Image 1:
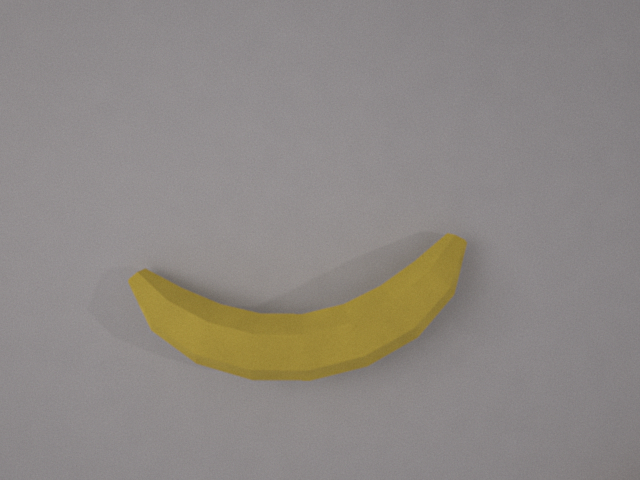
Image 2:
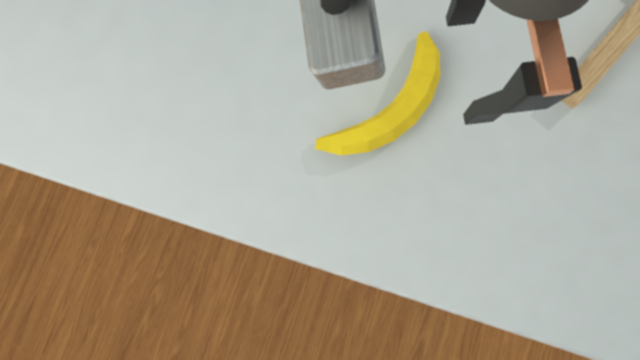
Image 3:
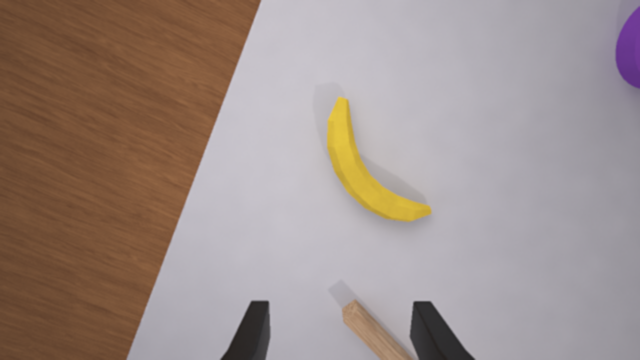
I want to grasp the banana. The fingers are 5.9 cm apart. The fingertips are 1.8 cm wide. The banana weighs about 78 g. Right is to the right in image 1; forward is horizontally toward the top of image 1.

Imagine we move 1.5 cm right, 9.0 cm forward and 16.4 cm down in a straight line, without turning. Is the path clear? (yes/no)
yes
